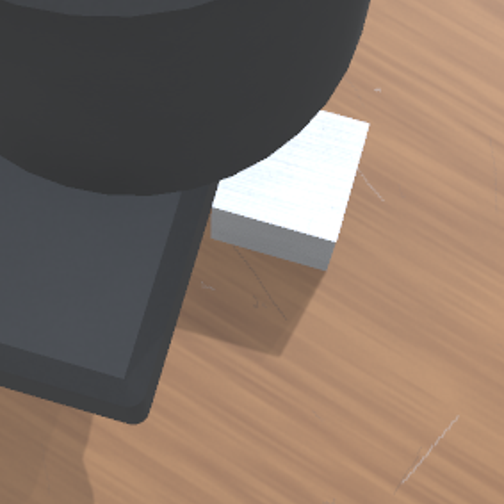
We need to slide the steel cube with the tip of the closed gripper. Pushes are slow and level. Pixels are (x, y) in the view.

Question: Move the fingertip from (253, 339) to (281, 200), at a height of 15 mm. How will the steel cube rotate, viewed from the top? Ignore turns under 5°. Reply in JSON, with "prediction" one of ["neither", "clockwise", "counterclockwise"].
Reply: {"prediction": "neither"}
